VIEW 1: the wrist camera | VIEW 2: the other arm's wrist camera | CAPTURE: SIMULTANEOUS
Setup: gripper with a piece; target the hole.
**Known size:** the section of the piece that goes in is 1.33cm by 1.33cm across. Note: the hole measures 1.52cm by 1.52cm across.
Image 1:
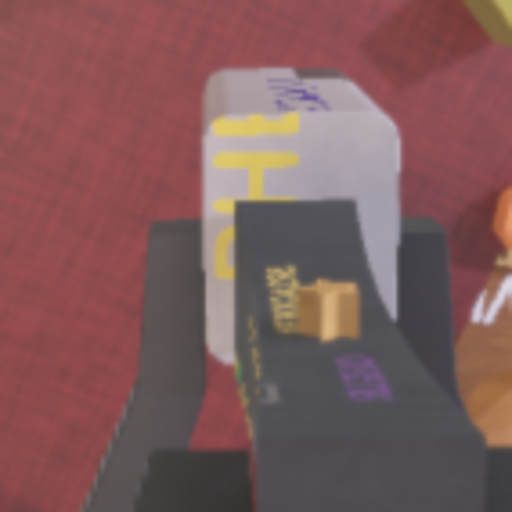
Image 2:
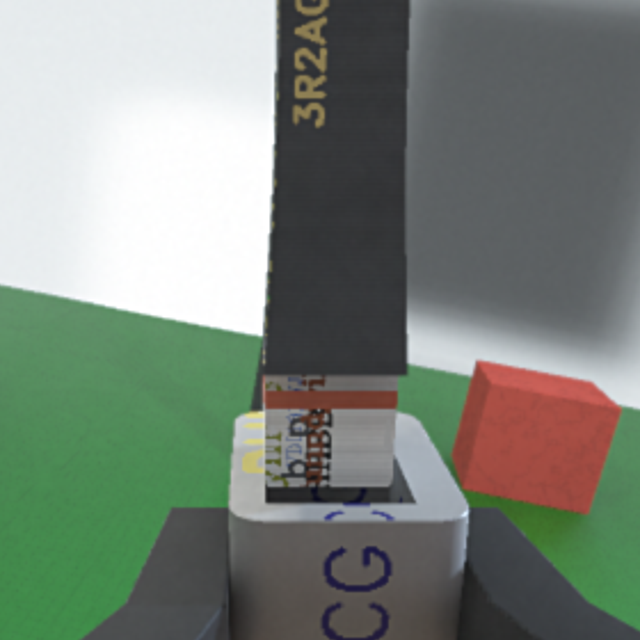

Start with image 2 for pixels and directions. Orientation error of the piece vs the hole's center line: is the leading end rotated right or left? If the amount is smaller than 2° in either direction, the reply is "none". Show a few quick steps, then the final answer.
Leading end at x=323, y=463
30 mm back along its center line: x=331, y=188
If it were straight, that would be at x=331, y=188
The difference has a component of 0.0 px left
At about 9.92 px/mm, that's 0.0 / 9.92 = 0.0 mm
Its rear end leans asin(0.0 / 30) = 0° that way
Answer: none

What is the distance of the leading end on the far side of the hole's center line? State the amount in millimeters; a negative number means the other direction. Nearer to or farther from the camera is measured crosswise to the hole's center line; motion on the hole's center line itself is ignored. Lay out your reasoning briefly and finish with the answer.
Image 2: leading end at x=323, y=463, hole at x=334, y=474
Image 1: leading end at x=287, y=260, hole at x=294, y=280
Let g be the gap along the axis, d the offset away from image 2's camera, and s the offset to the right in image 2
s ≈ -1.3 mm
In image 2 it looks 1.2 mm out along the axis: 0.92 g + 0.4 d = 1.2
In image 1 it looks -2.8 mm out along the axis: 0.28 g - 0.91 d + 0.32 s = -2.8
Solving: g = 0.1 mm, d = 2.7 mm
Answer: 2.7
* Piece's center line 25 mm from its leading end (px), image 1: x=301, y=320
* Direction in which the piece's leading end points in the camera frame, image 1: [0.01, -0.24, 0.97]
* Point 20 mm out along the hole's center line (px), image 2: x=340, y=293
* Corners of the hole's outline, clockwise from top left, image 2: x=264, y=448, x=392, y=448, x=417, y=504, x=265, y=504
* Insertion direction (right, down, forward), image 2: [0.00, 0.95, 0.31]
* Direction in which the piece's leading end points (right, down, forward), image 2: [0.00, 0.95, 0.31]
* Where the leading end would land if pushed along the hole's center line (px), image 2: x=323, y=464
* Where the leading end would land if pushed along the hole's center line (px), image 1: x=287, y=259

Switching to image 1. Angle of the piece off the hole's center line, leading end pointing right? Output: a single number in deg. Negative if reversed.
0
